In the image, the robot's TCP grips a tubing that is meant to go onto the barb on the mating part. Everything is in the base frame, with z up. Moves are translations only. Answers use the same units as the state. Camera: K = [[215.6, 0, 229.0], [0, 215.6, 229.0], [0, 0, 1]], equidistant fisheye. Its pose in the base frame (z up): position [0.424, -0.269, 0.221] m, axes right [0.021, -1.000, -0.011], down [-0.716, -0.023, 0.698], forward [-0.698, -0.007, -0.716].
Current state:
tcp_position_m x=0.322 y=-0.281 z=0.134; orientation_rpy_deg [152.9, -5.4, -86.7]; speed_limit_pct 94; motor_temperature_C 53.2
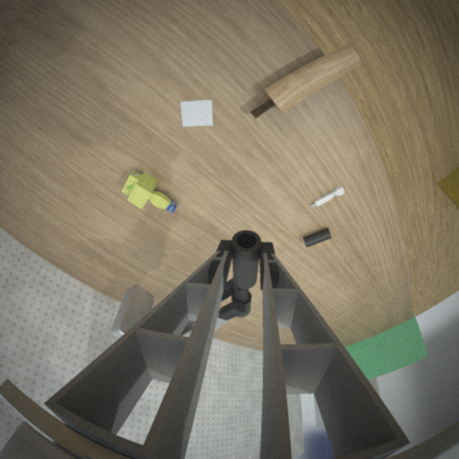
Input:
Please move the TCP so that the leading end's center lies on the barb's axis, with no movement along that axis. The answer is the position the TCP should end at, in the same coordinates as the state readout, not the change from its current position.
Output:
x=0.322 y=-0.279 z=0.133
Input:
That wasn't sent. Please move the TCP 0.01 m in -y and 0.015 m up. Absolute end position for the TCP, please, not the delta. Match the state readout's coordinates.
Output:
x=0.322 y=-0.291 z=0.149
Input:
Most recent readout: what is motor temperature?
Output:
53.2 C
